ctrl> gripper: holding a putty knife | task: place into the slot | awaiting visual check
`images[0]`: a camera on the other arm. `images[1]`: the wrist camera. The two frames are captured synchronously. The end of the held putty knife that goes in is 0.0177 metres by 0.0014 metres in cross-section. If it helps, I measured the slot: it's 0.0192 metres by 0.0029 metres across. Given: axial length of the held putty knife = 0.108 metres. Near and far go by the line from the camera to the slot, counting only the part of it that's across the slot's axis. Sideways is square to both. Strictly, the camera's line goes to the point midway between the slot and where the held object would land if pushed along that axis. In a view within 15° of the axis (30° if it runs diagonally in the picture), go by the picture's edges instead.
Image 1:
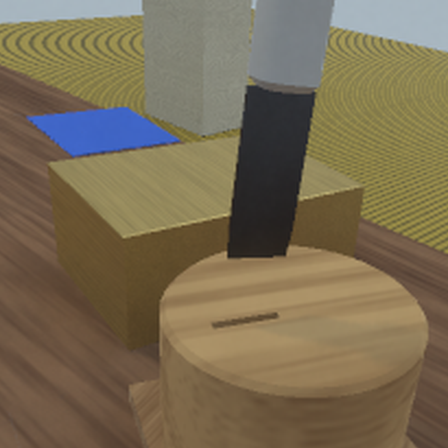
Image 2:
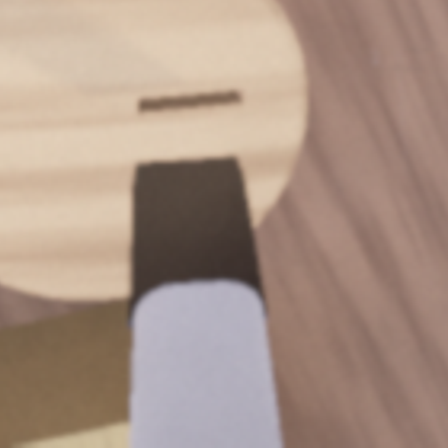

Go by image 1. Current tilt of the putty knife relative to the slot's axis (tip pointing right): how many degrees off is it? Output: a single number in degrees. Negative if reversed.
-4
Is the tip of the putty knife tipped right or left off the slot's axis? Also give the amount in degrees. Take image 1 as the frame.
Left, 4 degrees
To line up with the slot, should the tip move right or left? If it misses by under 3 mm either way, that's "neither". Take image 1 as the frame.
neither
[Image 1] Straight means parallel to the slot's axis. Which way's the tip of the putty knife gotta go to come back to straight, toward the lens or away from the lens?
Away
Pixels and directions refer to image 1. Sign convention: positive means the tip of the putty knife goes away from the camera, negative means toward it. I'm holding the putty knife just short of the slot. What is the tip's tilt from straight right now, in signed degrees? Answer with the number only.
-5
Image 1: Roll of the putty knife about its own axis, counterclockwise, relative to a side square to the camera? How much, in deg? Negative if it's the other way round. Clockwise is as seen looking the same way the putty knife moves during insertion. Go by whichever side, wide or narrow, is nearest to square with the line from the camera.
26
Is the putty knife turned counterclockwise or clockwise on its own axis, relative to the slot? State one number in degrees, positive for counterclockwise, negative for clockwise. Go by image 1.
1
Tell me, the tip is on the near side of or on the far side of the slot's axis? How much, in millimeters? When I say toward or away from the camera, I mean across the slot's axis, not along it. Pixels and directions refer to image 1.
Far side, 4.4 mm
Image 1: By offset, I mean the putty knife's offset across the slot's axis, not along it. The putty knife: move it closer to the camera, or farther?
Closer
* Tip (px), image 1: (257, 257)
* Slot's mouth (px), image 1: (245, 320)
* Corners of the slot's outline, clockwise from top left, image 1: (210, 323), (276, 312), (280, 317), (213, 328)
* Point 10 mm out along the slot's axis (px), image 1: (247, 288)
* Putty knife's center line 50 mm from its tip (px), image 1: (286, 59)
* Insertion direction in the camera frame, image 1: [-0.08, 0.86, 0.51]
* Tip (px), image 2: (186, 160)
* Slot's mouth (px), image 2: (191, 101)
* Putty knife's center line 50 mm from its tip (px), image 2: (199, 351)
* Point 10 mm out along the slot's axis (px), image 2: (200, 123)
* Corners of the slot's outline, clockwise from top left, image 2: (137, 98), (244, 88), (243, 103), (137, 113)
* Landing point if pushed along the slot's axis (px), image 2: (172, 119)
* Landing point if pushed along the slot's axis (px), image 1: (253, 312)
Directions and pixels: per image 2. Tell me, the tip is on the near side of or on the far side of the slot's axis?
Far side
